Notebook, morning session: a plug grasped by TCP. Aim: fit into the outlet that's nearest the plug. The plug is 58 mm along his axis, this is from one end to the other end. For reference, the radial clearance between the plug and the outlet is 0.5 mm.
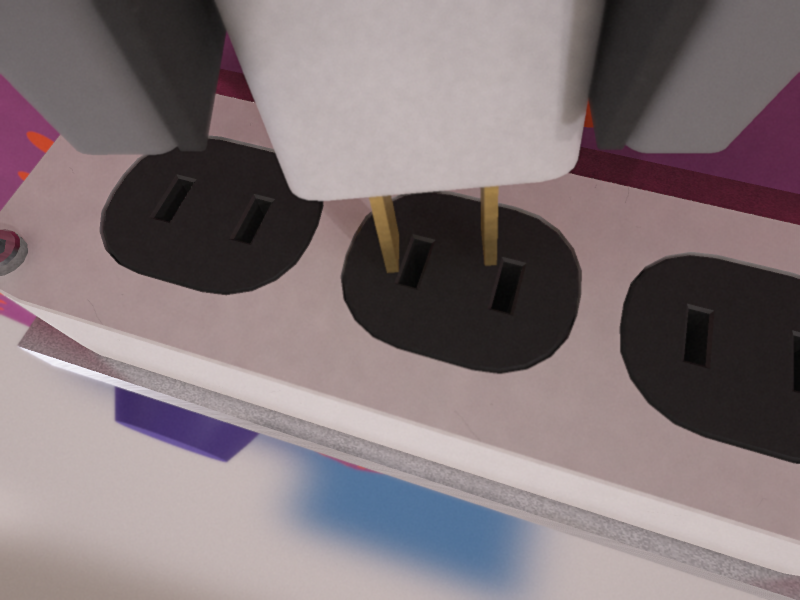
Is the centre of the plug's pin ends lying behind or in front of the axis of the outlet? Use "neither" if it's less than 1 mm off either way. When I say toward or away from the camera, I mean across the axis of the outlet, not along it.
Behind
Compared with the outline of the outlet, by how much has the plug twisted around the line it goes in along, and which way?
Anticlockwise, 18°.
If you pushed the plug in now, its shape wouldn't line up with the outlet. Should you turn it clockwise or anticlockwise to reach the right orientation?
Turn it clockwise.
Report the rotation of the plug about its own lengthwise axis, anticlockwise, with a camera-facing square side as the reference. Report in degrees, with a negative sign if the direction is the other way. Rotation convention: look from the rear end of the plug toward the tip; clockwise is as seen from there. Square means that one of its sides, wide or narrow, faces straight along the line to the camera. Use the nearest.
-3
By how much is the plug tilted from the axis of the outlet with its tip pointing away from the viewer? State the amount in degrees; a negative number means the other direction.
-9
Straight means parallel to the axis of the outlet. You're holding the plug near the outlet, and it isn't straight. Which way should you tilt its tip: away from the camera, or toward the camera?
away
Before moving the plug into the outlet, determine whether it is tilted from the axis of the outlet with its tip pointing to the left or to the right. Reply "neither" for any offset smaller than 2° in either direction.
Right
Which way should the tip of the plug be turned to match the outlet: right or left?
Left
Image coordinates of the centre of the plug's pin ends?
(440, 252)
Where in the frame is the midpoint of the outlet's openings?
(460, 273)
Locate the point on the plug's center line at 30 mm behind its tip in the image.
(416, 30)
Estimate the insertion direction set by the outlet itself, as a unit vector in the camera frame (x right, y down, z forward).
[0.02, 0.44, 0.90]
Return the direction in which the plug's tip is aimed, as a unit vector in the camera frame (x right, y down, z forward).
[0.12, 0.58, 0.81]
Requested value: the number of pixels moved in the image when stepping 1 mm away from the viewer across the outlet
6.5
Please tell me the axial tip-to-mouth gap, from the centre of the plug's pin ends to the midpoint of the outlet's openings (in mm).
1 mm
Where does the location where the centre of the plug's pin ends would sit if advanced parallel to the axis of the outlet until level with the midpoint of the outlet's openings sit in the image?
(440, 257)
